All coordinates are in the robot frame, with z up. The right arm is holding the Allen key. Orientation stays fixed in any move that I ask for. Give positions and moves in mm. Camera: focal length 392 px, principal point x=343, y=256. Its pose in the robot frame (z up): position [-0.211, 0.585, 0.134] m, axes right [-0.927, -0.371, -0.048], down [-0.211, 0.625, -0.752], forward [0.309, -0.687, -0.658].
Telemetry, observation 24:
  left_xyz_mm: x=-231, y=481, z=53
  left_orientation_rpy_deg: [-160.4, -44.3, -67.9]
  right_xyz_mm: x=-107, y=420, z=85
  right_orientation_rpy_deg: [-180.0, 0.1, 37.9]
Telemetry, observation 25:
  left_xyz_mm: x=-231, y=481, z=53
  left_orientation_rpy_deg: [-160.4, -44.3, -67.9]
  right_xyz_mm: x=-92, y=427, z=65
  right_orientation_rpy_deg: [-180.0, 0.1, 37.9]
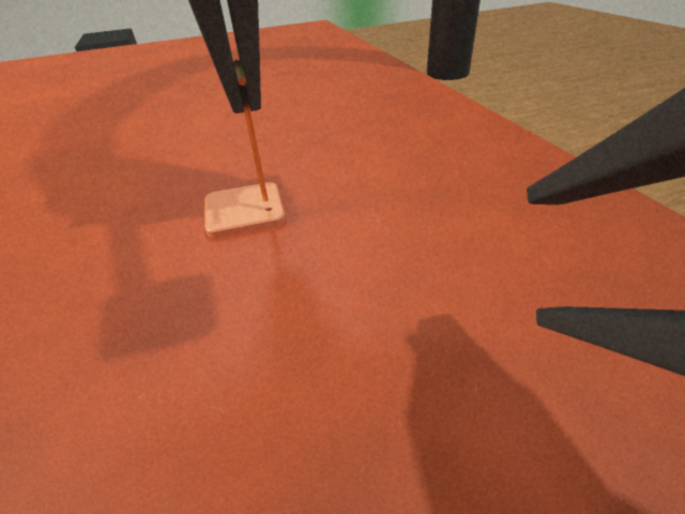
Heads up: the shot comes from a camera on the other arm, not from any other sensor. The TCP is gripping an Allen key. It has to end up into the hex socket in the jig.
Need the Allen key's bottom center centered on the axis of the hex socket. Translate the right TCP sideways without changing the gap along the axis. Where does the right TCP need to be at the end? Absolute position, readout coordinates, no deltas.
x=-93, y=426, z=65
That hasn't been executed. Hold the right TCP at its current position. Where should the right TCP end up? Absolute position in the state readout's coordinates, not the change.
x=-92, y=427, z=65
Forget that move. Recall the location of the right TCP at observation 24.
x=-107, y=420, z=85
